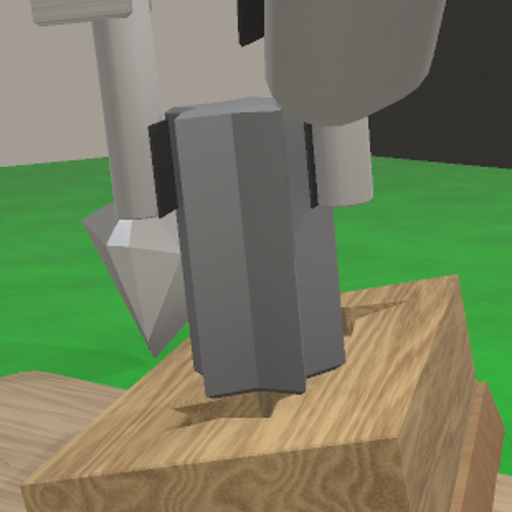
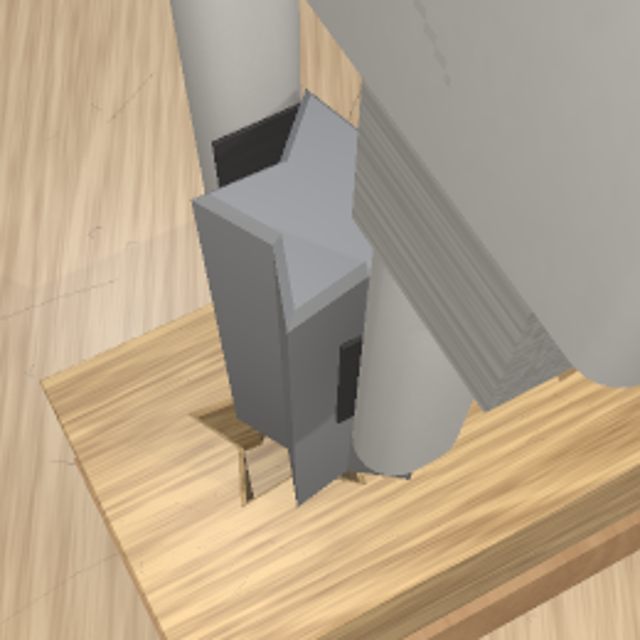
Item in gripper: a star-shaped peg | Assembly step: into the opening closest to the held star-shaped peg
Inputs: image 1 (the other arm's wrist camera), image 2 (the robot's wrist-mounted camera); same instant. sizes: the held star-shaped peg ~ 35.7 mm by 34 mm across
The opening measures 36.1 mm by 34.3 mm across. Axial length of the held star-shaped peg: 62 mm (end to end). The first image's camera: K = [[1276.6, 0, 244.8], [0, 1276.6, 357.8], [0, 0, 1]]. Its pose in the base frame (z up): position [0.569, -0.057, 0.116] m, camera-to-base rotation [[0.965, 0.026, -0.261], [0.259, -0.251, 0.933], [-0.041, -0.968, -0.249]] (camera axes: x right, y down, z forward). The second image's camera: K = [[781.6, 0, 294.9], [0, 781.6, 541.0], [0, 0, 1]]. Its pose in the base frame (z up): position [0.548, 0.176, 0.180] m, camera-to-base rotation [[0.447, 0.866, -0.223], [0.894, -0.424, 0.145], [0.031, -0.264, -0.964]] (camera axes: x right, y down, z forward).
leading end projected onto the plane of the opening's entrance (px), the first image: [268, 390]

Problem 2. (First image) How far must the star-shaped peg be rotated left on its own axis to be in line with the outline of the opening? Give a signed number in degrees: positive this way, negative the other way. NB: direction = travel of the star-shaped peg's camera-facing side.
4

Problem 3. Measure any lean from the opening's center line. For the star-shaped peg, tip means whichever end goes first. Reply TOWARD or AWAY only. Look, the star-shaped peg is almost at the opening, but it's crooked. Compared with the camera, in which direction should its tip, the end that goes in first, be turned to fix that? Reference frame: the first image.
TOWARD

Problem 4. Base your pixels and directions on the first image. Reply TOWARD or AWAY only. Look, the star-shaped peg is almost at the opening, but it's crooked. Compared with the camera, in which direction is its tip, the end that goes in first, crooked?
AWAY
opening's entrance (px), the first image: [234, 402]
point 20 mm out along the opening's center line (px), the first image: [216, 316]
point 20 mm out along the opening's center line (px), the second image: [282, 361]

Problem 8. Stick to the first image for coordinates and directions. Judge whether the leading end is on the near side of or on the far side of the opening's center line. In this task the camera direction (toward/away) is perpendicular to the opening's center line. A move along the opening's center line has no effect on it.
far side

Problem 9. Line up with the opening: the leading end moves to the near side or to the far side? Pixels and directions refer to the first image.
near side
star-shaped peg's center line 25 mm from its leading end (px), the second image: [336, 359]
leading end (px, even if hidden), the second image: [332, 425]
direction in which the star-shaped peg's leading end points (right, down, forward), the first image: [0.10, 0.96, 0.27]
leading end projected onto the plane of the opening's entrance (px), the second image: [332, 433]
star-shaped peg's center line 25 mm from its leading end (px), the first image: [255, 271]
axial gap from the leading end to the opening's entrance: 3 mm
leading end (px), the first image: [266, 379]
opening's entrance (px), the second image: [289, 422]

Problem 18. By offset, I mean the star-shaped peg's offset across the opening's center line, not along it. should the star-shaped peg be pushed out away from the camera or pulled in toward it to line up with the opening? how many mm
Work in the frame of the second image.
pushed out away from the camera, 3 mm

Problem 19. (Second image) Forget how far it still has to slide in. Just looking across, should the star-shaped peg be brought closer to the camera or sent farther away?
farther away
